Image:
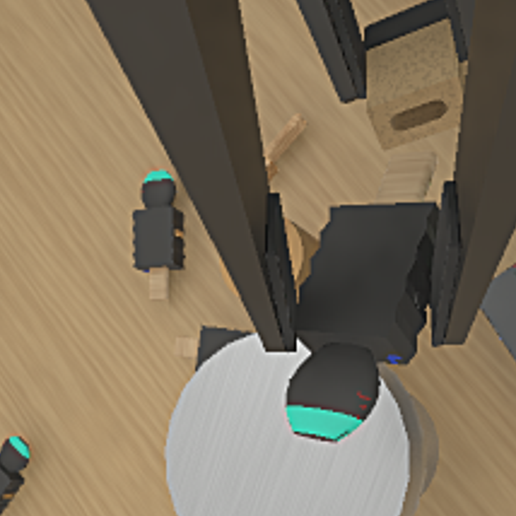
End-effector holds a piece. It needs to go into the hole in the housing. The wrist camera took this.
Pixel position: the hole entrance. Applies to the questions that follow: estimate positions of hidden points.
[418, 116]
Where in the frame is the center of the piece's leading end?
[414, 158]
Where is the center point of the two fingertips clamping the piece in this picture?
[363, 322]
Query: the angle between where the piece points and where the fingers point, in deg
97
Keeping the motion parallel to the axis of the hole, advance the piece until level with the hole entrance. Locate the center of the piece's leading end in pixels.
[411, 114]
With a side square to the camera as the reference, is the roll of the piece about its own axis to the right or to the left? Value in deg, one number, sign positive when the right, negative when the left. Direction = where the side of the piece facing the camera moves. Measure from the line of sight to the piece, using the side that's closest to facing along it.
-34
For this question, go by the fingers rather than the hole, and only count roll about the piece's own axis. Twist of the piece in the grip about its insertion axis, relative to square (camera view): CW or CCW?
CCW
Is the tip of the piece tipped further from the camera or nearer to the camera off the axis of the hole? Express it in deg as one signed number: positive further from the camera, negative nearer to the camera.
-5
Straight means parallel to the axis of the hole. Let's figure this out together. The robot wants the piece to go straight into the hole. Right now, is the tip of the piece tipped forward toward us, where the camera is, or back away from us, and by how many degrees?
Forward toward us, 5 degrees.
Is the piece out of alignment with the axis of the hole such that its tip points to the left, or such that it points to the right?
right
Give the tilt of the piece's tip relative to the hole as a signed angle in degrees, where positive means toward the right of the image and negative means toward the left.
+20°
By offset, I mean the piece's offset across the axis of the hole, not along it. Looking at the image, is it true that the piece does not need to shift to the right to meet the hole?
No
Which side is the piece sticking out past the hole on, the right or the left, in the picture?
left
